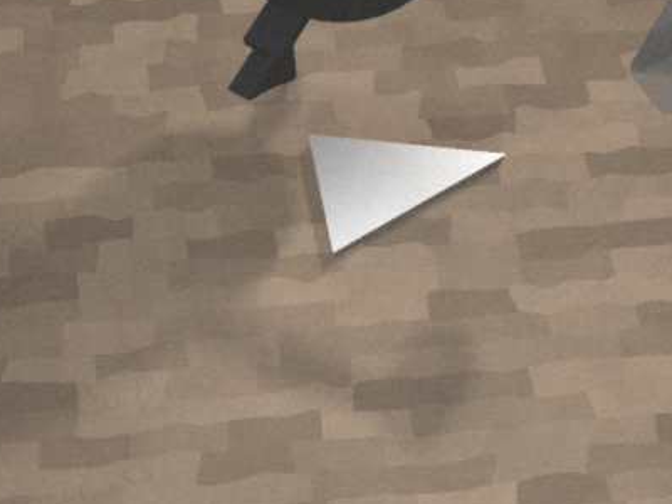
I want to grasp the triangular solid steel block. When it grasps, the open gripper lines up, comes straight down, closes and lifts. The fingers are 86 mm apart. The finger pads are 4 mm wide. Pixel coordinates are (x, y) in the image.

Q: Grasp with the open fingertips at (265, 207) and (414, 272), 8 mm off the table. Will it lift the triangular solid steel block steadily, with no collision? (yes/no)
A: no
